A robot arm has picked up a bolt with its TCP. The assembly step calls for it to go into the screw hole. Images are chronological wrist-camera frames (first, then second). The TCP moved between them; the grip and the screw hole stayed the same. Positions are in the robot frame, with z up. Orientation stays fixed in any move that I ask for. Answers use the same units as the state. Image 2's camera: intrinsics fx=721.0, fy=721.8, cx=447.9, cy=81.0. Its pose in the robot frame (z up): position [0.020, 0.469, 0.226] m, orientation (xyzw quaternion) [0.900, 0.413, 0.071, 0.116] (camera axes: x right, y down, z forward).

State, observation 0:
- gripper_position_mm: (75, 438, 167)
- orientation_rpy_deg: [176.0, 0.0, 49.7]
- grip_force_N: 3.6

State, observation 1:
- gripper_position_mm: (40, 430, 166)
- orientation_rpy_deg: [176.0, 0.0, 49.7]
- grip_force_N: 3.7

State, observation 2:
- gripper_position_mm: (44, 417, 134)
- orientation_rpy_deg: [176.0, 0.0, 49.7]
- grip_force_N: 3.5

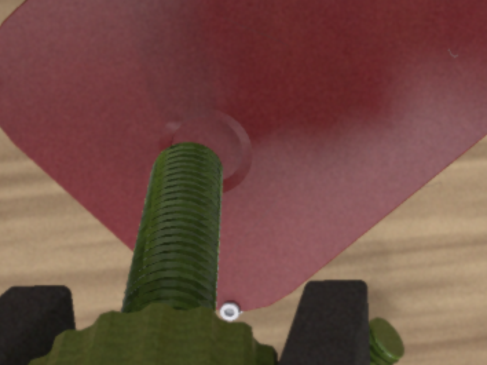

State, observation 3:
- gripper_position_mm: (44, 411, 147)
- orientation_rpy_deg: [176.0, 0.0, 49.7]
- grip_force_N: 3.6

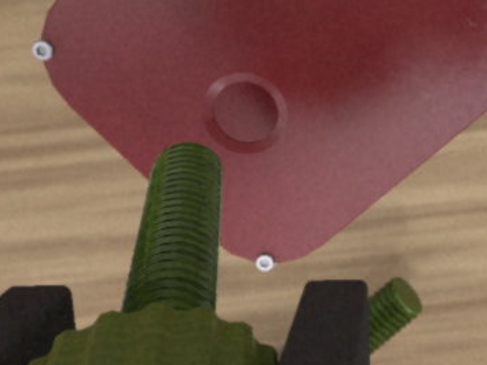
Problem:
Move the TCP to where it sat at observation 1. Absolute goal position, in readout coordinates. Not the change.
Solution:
(40, 430, 166)
